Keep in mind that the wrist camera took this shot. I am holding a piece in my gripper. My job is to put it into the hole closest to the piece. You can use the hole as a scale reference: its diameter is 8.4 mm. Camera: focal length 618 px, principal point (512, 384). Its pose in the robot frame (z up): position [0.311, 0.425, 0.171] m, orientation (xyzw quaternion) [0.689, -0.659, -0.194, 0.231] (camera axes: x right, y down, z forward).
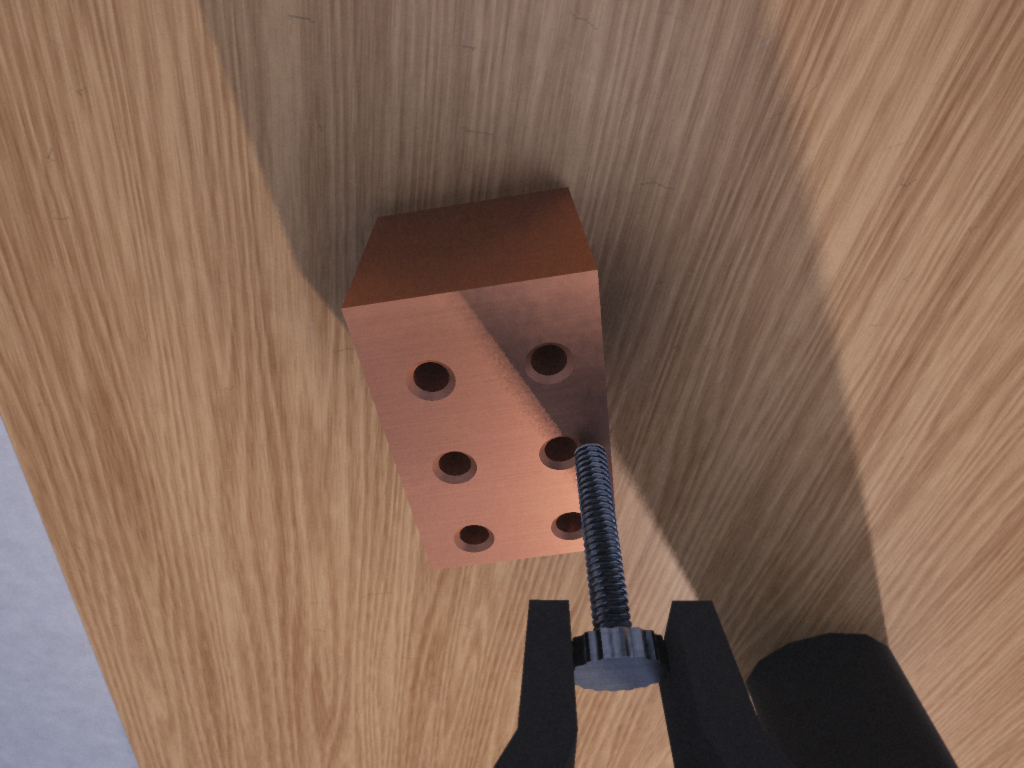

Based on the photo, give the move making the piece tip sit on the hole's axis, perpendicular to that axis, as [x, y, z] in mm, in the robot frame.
[-2.7, 6.4, 0.0]
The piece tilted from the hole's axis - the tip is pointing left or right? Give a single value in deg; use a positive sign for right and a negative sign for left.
3
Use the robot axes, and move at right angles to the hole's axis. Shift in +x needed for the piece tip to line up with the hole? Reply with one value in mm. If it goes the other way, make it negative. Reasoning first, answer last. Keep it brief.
Move right ≈ -6.9 mm, along [0.25, -0.97, 0.00]
Move away from the camera ≈ 1.0 mm, along [-0.97, -0.25, 0.00]
x: -6.9 × 0.25 + 1.0 × -0.97 = -2.7 mm
=> -2.7
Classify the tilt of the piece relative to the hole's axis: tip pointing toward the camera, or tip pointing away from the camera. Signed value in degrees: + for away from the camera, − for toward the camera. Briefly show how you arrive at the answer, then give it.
Tip at (589, 451)
50 mm back along its center line: (616, 661)
If it were straight, that would be at (628, 635)
The difference has a component of 28.7 px away from the camera
At about 3.02 px/mm, that's 28.7 / 3.02 = 9.5 mm
Its tail end leans asin(9.5 / 50) = 11° that way, so its tip points toward the camera
=> -11
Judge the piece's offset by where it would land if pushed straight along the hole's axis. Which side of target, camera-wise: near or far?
Near.
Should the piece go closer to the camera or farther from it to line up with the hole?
Farther
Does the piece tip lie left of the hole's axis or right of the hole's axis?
Right
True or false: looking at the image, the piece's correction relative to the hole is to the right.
False
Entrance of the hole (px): (561, 453)
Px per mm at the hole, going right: 4.0
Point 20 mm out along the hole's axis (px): (570, 512)
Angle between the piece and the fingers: 12°
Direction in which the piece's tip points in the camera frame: [-0.02, -0.73, 0.69]
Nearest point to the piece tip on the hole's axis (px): (562, 459)
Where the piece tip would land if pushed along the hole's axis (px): (588, 445)
